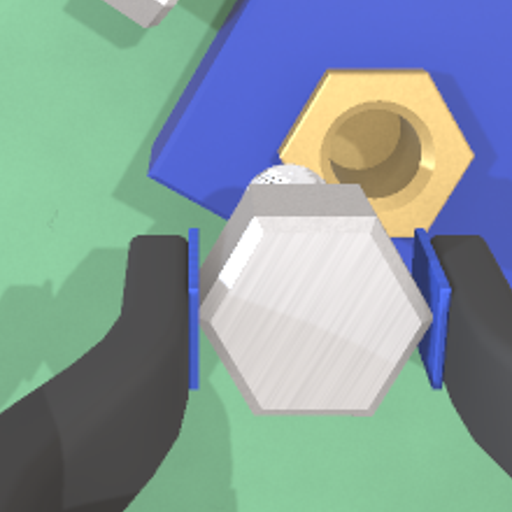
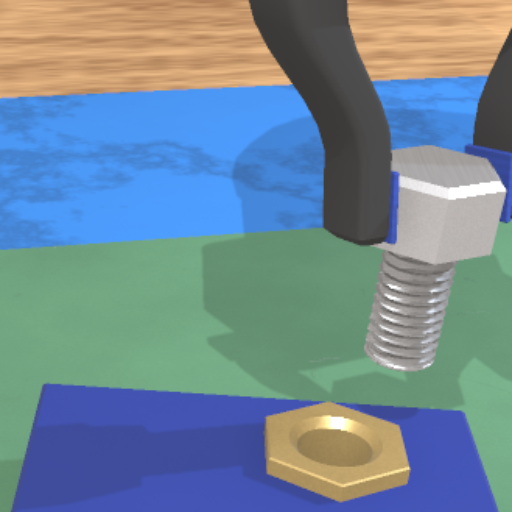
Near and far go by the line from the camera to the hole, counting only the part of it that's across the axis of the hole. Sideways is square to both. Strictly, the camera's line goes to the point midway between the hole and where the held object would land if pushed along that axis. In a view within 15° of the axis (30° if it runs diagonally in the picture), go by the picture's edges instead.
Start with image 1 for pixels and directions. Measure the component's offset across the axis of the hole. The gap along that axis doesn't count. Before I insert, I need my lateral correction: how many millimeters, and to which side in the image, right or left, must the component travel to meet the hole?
17.7 mm, right
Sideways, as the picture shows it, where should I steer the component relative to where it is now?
Further right
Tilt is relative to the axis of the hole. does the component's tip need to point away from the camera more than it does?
no
